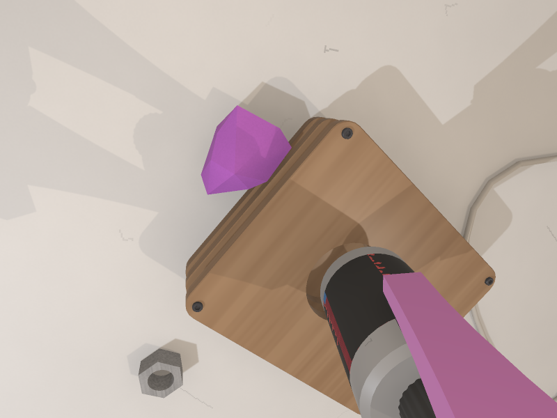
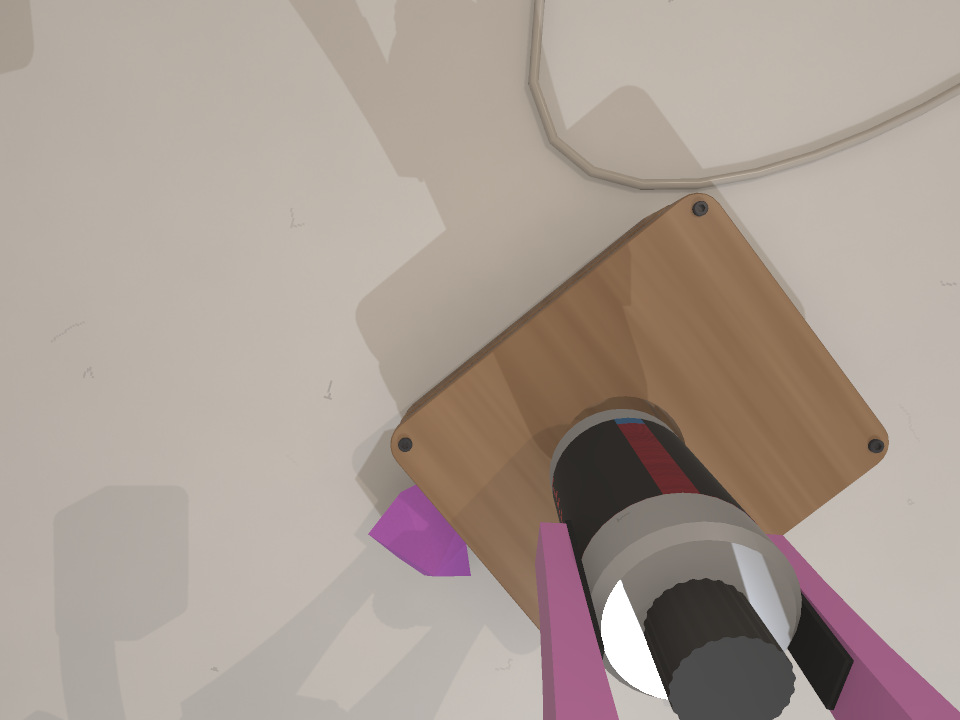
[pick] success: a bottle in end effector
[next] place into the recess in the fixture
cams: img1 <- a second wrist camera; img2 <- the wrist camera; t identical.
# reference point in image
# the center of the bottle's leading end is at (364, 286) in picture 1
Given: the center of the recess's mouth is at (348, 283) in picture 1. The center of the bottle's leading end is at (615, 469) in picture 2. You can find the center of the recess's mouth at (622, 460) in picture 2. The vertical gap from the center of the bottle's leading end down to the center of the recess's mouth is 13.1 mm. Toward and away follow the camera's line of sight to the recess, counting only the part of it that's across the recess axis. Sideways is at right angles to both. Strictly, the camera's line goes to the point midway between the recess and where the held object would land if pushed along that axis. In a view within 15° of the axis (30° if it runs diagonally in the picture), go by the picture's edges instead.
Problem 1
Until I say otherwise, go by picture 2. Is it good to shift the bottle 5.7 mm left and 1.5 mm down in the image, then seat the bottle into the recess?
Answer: No. That move goes the wrong way. Swing the bottle's rear end 9 deg up in the image, pivoting on its leading end. Shift the bottle 5.7 mm right and 1.5 mm down in the image. Then slide it straight in.
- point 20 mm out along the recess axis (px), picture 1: (370, 309)
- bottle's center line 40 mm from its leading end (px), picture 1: (407, 357)
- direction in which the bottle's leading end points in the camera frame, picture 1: [-0.08, -0.32, 0.94]
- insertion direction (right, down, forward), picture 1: [-0.24, -0.31, 0.92]
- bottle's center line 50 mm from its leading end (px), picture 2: (685, 601)
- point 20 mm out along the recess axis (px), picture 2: (644, 483)
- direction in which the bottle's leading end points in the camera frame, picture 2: [0.01, -0.26, 0.97]
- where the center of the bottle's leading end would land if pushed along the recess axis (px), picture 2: (603, 455)
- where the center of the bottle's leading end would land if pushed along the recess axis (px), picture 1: (350, 271)
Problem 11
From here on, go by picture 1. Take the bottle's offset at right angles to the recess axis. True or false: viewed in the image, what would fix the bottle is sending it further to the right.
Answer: False
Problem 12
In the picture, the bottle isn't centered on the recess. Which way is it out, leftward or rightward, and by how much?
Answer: Rightward, 4.2 mm
